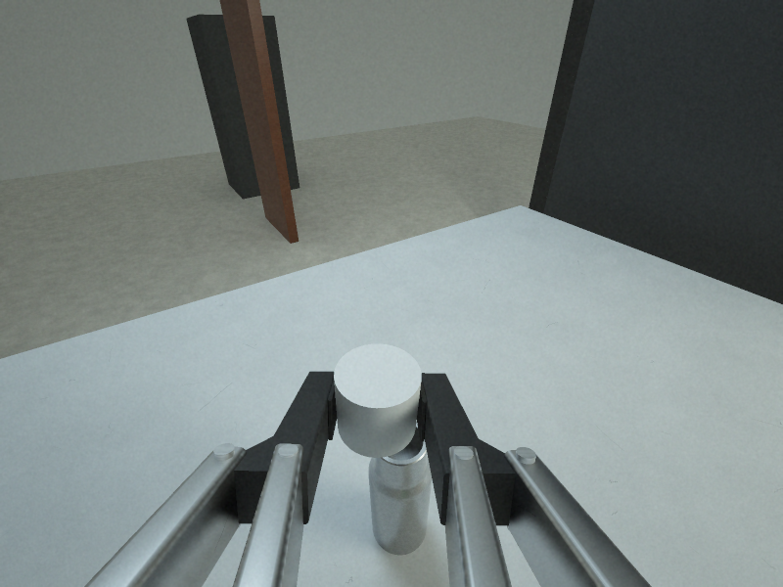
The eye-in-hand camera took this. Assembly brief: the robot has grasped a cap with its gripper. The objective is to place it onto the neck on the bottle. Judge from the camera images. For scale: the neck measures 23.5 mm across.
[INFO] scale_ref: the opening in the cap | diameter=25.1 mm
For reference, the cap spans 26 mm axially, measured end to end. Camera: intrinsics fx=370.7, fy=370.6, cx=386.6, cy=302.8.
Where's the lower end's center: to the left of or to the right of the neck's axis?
left
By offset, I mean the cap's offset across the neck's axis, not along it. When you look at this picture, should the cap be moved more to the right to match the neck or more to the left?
right
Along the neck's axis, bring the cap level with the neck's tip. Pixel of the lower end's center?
[378, 456]
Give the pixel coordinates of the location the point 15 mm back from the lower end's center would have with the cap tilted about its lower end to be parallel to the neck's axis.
[375, 395]
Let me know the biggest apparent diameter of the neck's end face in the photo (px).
53
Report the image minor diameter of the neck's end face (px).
46
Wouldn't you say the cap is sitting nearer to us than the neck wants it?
Yes
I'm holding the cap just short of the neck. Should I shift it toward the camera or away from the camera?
I should shift it away from the camera.
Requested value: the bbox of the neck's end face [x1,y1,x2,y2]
[374, 417, 427, 464]
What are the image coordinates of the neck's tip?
[400, 439]
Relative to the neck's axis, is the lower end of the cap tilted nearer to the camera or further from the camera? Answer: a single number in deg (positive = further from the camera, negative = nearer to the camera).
0
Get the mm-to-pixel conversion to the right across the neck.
2.4
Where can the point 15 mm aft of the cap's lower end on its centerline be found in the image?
[377, 395]
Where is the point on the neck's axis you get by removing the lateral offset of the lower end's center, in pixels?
[401, 405]
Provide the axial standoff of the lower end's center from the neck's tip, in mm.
22
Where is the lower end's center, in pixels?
[376, 422]
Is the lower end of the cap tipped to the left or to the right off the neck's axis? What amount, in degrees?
2° left
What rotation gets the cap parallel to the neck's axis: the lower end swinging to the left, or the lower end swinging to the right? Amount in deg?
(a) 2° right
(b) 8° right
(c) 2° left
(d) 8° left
a
